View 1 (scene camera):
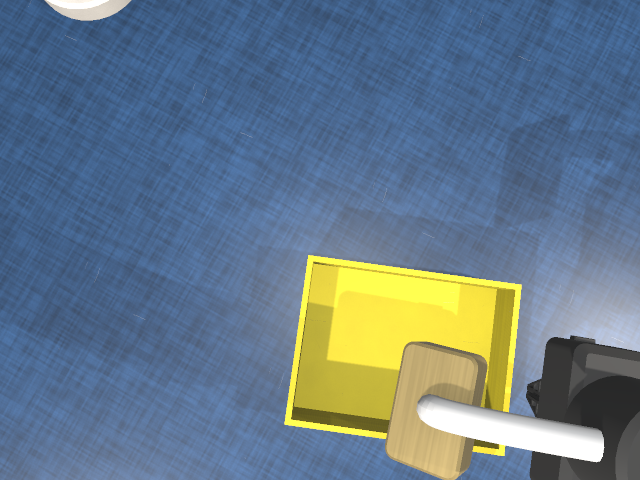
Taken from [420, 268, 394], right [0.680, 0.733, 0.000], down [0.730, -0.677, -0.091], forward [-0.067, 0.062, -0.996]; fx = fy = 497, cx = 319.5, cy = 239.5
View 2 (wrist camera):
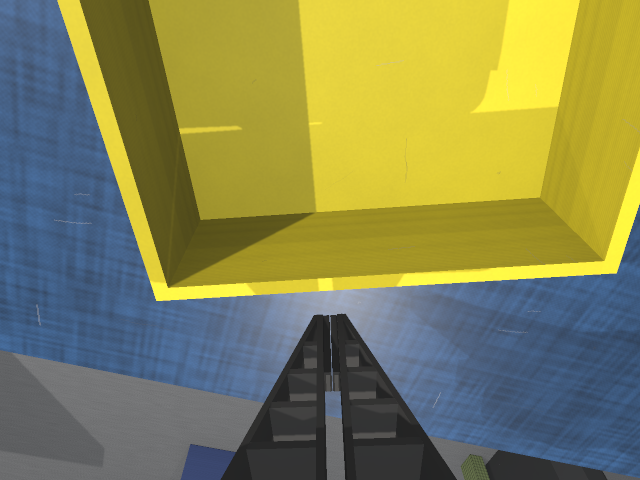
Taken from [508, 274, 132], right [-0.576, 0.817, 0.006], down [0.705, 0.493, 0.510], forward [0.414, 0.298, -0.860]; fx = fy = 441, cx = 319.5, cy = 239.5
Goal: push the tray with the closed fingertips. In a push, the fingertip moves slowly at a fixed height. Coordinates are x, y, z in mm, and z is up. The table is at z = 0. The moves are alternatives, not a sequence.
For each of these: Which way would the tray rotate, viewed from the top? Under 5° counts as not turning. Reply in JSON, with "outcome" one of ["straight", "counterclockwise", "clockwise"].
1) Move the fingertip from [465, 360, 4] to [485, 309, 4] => {"outcome": "straight"}
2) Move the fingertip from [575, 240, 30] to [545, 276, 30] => {"outcome": "counterclockwise"}
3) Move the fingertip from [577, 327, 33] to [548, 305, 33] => {"outcome": "straight"}
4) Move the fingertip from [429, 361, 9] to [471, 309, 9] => {"outcome": "straight"}
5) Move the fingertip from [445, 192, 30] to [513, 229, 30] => {"outcome": "counterclockwise"}
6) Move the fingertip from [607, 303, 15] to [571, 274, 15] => {"outcome": "clockwise"}
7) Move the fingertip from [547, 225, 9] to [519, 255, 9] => {"outcome": "straight"}
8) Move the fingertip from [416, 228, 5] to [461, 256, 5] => {"outcome": "straight"}
